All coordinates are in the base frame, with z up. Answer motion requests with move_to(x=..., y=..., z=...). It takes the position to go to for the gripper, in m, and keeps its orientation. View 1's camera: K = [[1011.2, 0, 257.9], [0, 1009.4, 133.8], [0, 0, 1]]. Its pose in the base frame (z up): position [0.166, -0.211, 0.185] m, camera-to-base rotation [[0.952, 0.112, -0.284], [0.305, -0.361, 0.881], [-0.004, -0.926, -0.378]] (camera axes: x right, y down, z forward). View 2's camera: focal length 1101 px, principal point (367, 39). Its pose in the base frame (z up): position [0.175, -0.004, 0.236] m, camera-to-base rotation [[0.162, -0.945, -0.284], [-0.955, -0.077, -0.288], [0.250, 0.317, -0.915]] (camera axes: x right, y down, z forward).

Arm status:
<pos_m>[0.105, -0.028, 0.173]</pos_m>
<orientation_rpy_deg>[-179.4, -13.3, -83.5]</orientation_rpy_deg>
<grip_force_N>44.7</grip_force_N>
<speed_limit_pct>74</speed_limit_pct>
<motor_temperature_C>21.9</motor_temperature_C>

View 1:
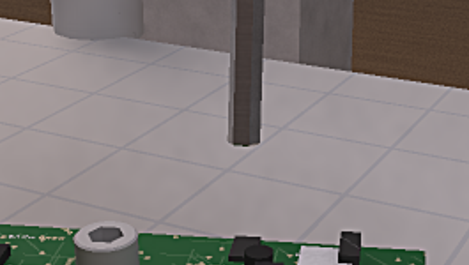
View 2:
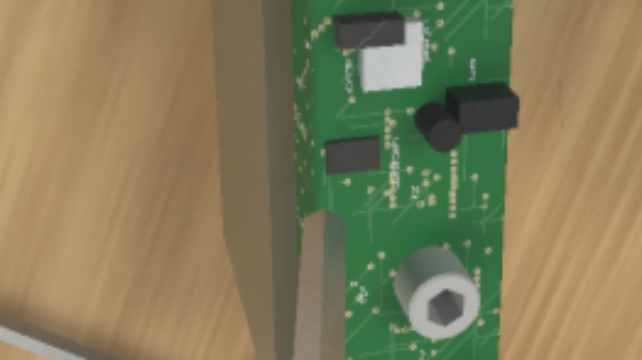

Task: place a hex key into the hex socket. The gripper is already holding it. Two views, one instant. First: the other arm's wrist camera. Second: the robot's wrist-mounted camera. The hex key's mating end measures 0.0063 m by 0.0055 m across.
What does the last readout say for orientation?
[-179.4, -13.3, -83.5]
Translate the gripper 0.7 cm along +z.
move_to(x=0.105, y=-0.028, z=0.180)
